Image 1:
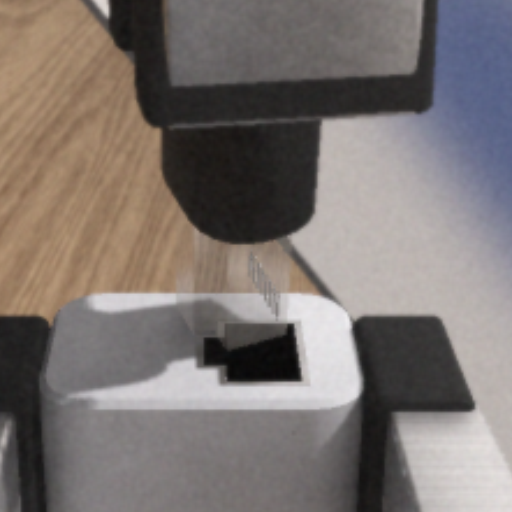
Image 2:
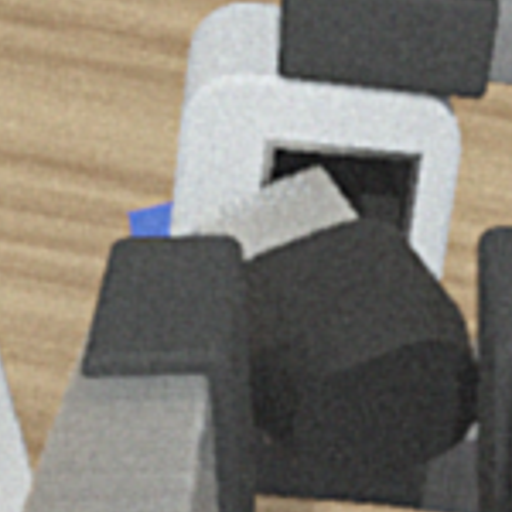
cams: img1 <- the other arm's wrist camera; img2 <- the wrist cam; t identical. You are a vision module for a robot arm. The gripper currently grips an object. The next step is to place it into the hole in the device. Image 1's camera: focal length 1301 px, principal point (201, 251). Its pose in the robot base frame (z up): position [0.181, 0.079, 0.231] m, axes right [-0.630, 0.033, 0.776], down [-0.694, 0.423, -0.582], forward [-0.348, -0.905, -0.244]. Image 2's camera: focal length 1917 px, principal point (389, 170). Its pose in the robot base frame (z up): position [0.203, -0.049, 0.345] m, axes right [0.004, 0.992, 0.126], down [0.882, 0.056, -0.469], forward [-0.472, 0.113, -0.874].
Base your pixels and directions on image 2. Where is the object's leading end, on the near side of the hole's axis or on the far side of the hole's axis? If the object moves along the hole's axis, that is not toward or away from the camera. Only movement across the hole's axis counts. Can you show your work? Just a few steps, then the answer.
Image 2: tip at (266, 221), hole at (338, 191)
Image 1: tip at (234, 308), hole at (261, 351)
Let g be the gap along the axis, d the offset away from image 2's camera, and s the offset to the right in image 2
s ≈ -6.4 mm
In image 2 it looks 2.0 mm out along the axis: 0.4 g + 0.92 d + 0.04 s = 2.0
In image 1 it looks 4.4 mm out along the axis: 0.88 g - 0.09 d - 0.46 s = 4.4
Solving: g = 1.8 mm, d = 1.7 mm
Answer: far side

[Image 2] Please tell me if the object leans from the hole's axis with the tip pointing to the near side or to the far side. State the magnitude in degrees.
near side, 2 degrees

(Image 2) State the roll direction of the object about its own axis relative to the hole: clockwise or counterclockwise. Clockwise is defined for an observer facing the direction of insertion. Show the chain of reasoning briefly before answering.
Across its tip, its midline runs from (203, 244) to (328, 197)
Matched to the hole, that would run from (201, 222) to (330, 219)
So it's rolled about 22° counterclockwise
Answer: counterclockwise

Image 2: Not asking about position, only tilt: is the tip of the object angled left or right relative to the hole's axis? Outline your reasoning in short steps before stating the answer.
Tip at (266, 221)
30 mm back along its center line: (374, 391)
If it were straight, that would be at (266, 391)
The difference has a component of 108.0 px right
At about 13.75 px/mm, that's 108.0 / 13.75 = 7.9 mm
Its rear end leans asin(7.9 / 30) = 15° that way, so its tip points left
Answer: left

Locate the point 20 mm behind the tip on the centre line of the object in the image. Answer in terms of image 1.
(238, 149)

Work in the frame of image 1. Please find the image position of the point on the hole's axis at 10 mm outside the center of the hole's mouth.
(263, 260)

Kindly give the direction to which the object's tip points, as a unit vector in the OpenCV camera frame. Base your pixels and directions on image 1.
[0.00, 0.78, 0.63]

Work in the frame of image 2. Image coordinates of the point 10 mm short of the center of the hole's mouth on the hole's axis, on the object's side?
(342, 239)

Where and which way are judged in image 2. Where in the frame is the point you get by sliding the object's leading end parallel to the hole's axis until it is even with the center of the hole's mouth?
(266, 212)

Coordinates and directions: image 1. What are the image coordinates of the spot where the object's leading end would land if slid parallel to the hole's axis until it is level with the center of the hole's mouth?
(234, 324)
